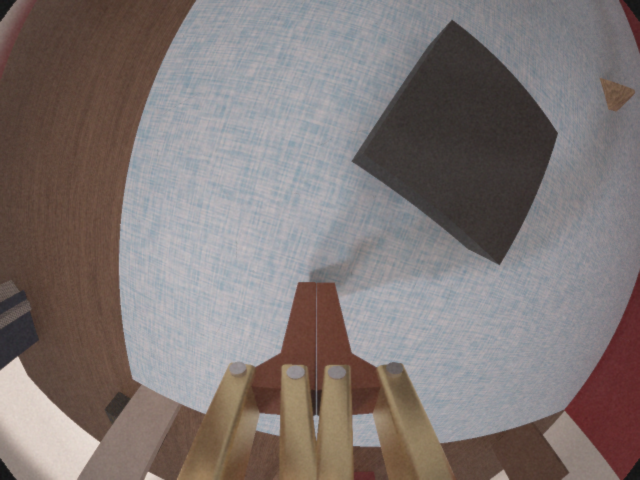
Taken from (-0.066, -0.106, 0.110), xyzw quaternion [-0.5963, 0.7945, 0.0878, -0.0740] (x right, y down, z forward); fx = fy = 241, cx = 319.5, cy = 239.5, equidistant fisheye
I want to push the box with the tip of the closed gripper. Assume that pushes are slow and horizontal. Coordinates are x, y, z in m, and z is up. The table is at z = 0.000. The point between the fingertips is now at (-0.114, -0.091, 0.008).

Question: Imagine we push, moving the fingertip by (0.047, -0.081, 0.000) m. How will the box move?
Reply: It slides along with almost no turn.

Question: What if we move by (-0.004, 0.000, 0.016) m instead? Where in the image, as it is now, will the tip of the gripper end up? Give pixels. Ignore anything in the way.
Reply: (318, 319)
